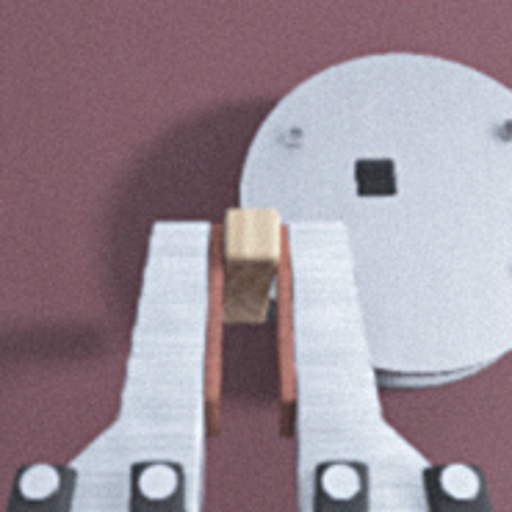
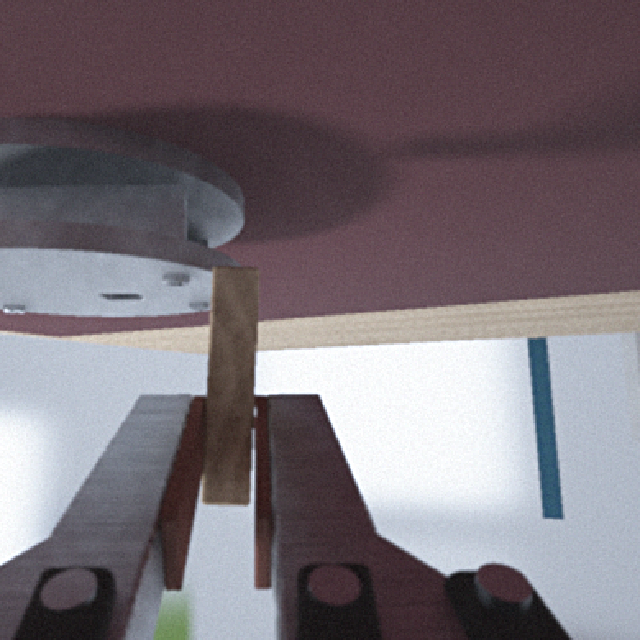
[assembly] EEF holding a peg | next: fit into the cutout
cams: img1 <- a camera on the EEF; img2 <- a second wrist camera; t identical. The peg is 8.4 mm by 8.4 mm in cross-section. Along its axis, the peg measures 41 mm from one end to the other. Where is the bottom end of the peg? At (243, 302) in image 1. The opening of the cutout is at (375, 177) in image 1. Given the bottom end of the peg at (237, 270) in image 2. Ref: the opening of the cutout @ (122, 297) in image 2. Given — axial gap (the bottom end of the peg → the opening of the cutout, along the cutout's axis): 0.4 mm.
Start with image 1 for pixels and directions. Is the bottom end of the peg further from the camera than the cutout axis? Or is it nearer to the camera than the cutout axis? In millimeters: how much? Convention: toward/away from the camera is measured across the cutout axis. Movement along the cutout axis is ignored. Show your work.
Image 1: tip at (243, 302), cutout at (375, 177)
Image 2: tip at (237, 270), cutout at (122, 297)
Let g be the gap along the axis, d the offset away from image 1's camera, and s the offset to the right in image 1
s ≈ -21.8 mm
In image 1 it looks -32.5 mm out along the axis: 0.4 g + 0.9 d + 0.13 s = -32.5
In image 2 it looks -5.7 mm out along the axis: 0.98 g + 0.18 d + 0.01 s = -5.7
Solving: g = 0.5 mm, d = -33.2 mm
Answer: Nearer, 33.2 mm
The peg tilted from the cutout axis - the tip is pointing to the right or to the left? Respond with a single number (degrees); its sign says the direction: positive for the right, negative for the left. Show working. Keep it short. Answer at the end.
Tip at (243, 302)
30 mm back along its center line: (249, 254)
If it were straight, that would be at (241, 259)
The difference has a component of 7.2 px to the right
At about 5.88 px/mm, that's 7.2 / 5.88 = 1.2 mm
Its back end leans asin(1.2 / 30) = 2° that way, so its tip points to the left
Answer: -2
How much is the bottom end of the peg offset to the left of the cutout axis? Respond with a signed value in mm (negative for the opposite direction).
+21.8
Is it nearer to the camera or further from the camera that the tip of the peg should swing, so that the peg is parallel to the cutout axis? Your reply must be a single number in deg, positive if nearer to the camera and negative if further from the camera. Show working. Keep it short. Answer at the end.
Tip at (243, 302)
30 mm back along its center line: (249, 254)
If it were straight, that would be at (241, 259)
The difference has a component of 6.4 px further from the camera
At about 5.67 px/mm, that's 6.4 / 5.67 = 1.1 mm
Its back end leans asin(1.1 / 30) = 2° that way, so its tip points nearer to the camera
Answer: -2
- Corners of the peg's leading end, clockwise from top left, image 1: (225, 285), (261, 285), (261, 320), (225, 320)
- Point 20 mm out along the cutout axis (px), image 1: (388, 137)
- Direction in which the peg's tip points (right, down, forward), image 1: [-0.04, 0.41, 0.91]
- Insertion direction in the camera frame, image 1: [0.00, 0.38, 0.92]
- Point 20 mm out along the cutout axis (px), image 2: (119, 382)
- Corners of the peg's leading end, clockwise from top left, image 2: (215, 265), (256, 267), (256, 275), (218, 273)
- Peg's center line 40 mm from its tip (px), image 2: (227, 495)
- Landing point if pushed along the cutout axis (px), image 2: (237, 268)
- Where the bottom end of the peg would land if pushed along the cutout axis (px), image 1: (243, 303)
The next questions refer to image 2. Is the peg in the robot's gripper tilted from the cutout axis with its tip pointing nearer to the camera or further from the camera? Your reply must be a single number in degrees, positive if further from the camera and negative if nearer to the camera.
-2
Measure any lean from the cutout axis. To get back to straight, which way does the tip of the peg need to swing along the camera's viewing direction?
Away from the camera
